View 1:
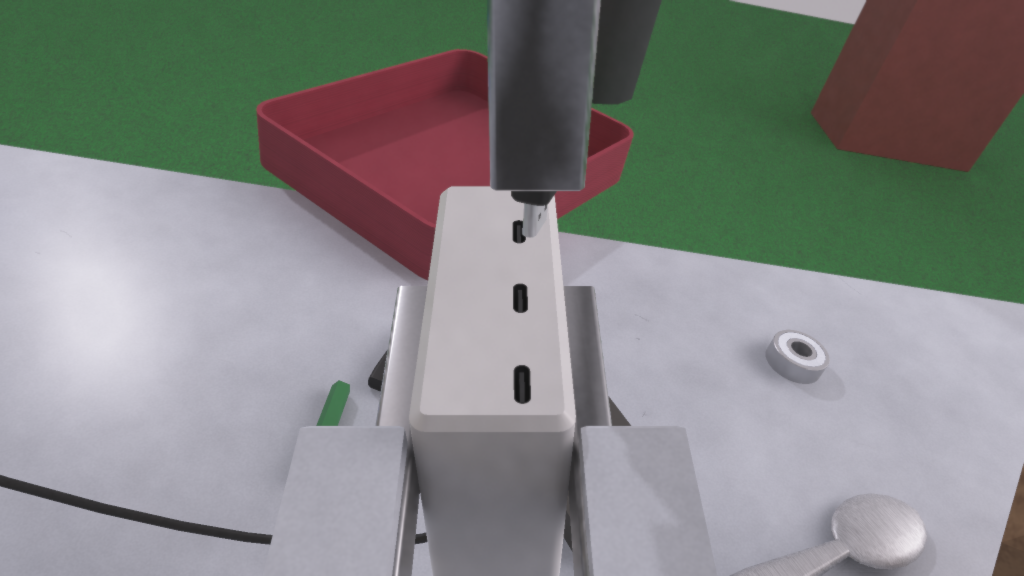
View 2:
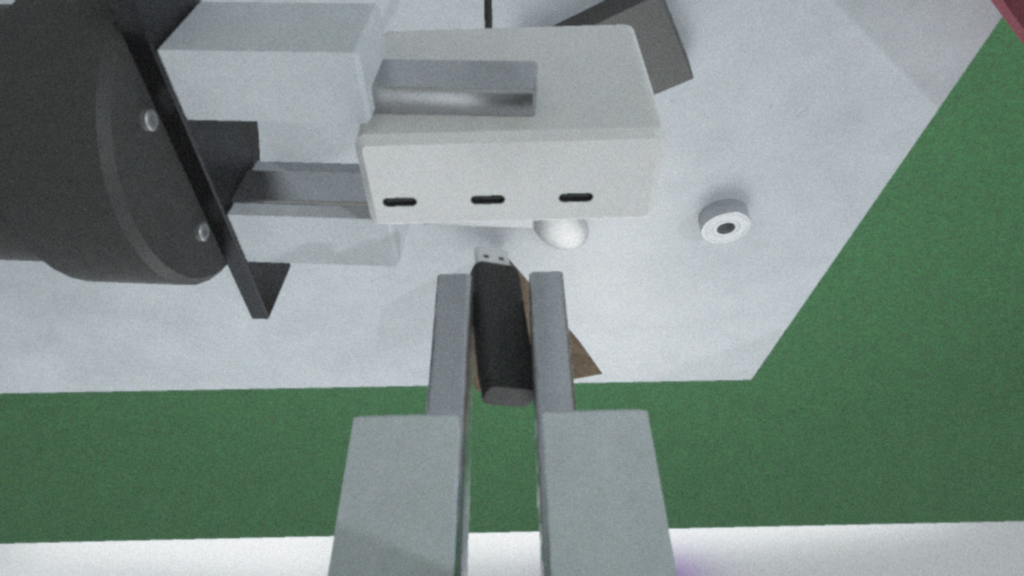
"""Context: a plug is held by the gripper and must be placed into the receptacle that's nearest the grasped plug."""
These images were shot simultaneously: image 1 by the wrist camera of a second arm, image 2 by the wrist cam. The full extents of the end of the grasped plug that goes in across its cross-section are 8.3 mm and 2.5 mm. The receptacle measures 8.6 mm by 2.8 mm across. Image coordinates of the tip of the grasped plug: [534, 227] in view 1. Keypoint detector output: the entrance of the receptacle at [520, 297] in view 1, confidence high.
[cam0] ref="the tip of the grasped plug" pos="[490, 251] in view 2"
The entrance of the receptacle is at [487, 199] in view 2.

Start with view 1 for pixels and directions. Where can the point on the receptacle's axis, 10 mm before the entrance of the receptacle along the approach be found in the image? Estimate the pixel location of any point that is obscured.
[521, 256]
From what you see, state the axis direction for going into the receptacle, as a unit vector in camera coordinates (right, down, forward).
[0.00, 0.76, 0.65]
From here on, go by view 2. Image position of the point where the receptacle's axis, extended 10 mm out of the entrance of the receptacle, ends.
[487, 226]
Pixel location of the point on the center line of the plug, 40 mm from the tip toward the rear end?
[509, 396]
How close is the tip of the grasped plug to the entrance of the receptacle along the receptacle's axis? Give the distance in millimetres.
16.0 mm
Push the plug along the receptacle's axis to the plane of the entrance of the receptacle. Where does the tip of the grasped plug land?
[491, 207]
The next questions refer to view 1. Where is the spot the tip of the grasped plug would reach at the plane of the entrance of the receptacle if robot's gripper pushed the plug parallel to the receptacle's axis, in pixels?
[532, 295]
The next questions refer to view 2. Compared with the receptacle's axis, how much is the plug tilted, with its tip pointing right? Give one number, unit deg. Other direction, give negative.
-5
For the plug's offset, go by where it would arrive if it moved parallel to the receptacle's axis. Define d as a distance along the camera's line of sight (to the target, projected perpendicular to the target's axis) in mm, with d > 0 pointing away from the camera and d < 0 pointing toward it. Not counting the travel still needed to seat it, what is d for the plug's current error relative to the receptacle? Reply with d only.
2.3
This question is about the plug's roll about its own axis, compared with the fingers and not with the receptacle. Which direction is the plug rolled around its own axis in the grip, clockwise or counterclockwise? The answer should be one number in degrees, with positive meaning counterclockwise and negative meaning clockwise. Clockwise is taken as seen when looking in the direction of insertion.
-20
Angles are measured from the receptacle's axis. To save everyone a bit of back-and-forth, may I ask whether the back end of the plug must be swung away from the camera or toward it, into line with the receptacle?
Toward
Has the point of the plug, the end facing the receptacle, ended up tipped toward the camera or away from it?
Toward the camera
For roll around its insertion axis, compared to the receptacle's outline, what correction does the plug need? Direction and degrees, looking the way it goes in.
Counterclockwise 20°
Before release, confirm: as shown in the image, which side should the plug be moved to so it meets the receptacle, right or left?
Left
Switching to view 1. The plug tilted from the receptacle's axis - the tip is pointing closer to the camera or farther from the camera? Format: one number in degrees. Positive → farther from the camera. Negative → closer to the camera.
-5
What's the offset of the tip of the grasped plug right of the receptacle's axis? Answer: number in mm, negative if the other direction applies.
2.3
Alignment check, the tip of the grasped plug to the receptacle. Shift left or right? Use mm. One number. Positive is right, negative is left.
-2.3
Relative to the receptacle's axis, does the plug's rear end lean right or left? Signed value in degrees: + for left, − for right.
-2
